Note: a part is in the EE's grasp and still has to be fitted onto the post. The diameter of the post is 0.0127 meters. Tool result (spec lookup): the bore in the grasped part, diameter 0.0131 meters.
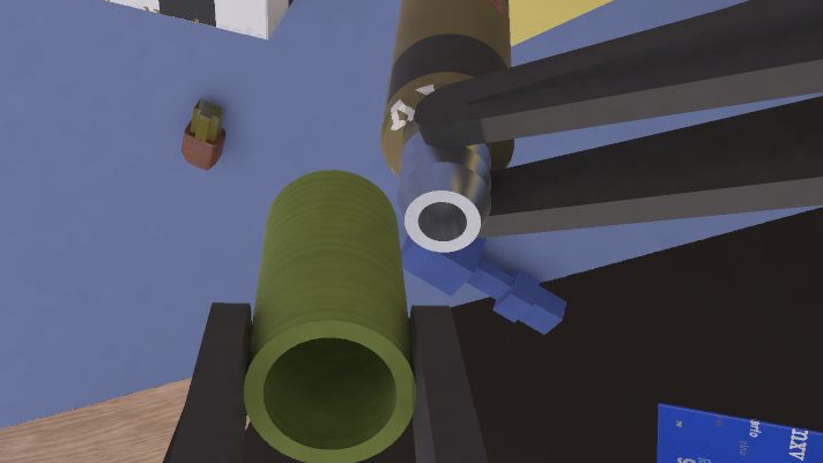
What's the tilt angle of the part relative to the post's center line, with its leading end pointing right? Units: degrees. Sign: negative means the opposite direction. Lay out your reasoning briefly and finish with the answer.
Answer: Leading end at [331, 229]
30 mm back along its center line: [330, 362]
If it were straight, that would be at [298, 398]
The difference has a component of 28.4 px right
At about 9.65 px/mm, that's 28.4 / 9.65 = 2.9 mm
Its back end leans asin(2.9 / 30) = 6° that way, so its leading end points left
Answer: -6
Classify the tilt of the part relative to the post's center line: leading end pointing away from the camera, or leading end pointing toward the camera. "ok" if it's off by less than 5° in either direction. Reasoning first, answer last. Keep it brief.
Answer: If it were straight, the part would be seen about 37° from end-on
It's seen about 27° from end-on
Its back end leans 37 - 27 = 10° toward the camera, so its leading end points away from the camera
Answer: away
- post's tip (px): [442, 221]
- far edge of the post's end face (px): [437, 251]
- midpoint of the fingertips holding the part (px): [330, 328]
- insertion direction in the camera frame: [0.13, -0.52, 0.85]
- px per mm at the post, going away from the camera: 6.3
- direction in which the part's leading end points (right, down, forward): [0.01, -0.37, 0.93]
